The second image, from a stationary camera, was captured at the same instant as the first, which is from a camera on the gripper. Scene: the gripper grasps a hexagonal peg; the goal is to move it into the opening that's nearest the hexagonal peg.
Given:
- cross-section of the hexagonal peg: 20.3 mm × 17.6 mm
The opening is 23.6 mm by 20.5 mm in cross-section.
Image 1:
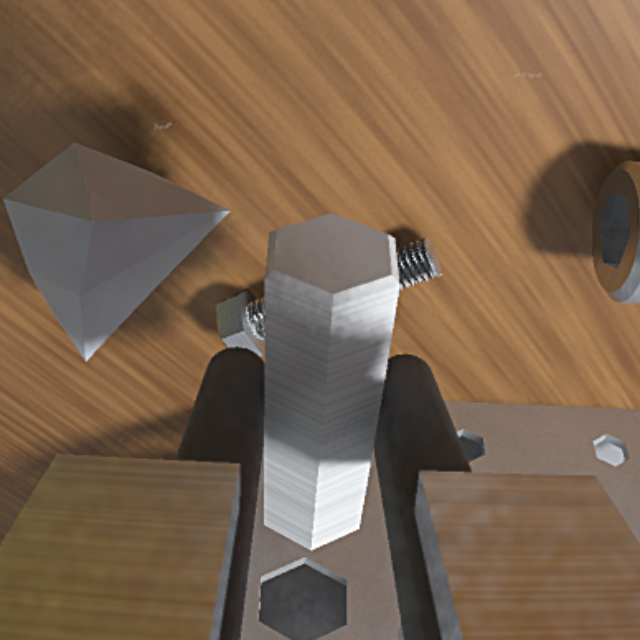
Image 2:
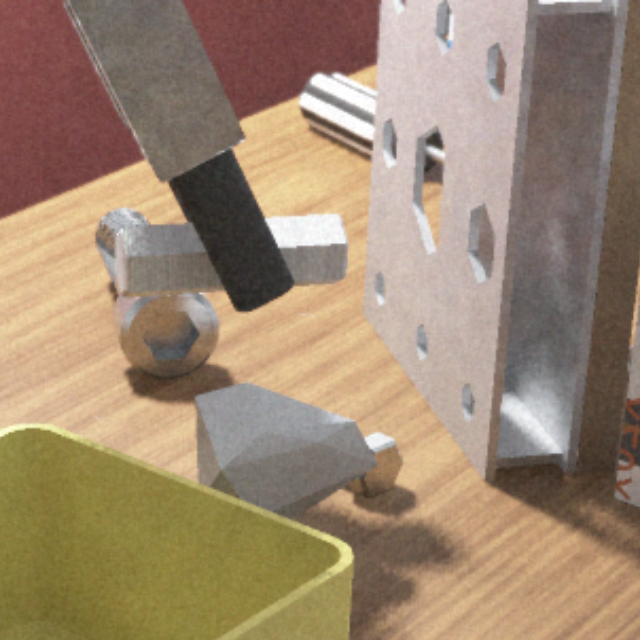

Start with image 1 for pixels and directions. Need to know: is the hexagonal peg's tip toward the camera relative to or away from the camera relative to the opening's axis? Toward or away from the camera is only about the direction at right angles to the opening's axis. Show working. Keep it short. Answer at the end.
Image 1: tip at (311, 507), opening at (303, 600)
Image 2: tip at (339, 248), opening at (481, 243)
Let g be the gap along the axis, d the offset away from image 1's camera, and s the offset to the right in image 1
s ≈ 0.1 mm
In image 1 it looks 17.7 mm out along the axis: 0.46 g + 0.89 d = 17.7
In image 2 it looks 38.1 mm out along the axis: 0.94 g + 0.14 d + 0.3 s = 38.1
Solving: g = 40.7 mm, d = -1.1 mm
Final answer: Toward
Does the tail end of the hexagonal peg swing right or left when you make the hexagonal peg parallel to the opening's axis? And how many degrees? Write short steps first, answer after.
Tip at (311, 507)
50 mm back along its center line: (328, 309)
If it were straight, that would be at (327, 309)
The difference has a component of 1.1 px right
At about 7.01 px/mm, that's 1.1 / 7.01 = 0.2 mm
Its tail end leans asin(0.2 / 50) = 0° that way
Final answer: 0°
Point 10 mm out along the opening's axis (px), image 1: (305, 579)
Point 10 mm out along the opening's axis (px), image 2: (446, 245)
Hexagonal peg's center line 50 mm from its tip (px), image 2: (159, 260)
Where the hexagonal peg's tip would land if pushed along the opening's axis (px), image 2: (481, 239)
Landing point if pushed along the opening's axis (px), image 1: (303, 604)
